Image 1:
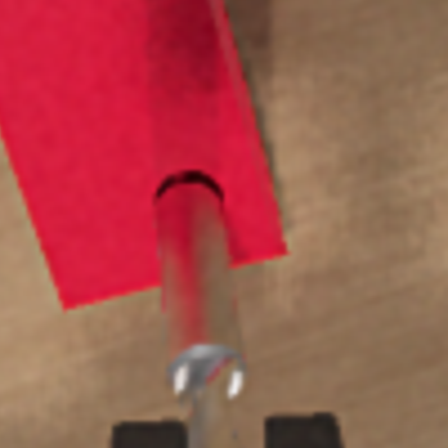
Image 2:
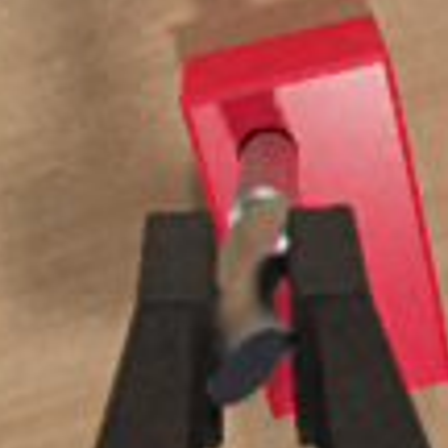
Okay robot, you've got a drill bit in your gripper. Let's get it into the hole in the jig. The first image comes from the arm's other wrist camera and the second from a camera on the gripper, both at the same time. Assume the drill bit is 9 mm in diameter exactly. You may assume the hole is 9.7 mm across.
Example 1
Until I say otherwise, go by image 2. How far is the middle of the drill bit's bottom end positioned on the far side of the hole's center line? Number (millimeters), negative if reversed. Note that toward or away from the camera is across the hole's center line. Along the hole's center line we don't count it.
0
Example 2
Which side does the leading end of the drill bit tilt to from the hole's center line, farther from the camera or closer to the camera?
farther
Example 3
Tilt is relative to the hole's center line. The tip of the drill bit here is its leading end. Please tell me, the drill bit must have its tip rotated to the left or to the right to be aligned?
To the left.
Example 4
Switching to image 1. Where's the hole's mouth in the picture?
(189,202)
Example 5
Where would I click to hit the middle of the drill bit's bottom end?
(187,208)
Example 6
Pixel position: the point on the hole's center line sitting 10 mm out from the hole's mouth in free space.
(190,231)
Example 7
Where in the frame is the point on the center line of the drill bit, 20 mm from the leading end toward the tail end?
(197,292)
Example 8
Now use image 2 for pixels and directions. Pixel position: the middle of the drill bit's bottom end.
(270,160)
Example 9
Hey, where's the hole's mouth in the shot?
(268,155)
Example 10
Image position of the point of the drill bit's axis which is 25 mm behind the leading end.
(265,200)
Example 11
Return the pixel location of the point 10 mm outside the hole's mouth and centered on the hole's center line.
(269,179)
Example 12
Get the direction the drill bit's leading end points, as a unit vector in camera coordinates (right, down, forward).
[0.07, -0.38, 0.92]
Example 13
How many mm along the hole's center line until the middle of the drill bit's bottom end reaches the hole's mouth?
2 mm
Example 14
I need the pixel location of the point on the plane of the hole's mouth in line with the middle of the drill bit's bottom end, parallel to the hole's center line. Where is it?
(269,155)
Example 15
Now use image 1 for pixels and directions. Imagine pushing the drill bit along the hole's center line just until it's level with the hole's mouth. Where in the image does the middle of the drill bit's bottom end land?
(187,202)
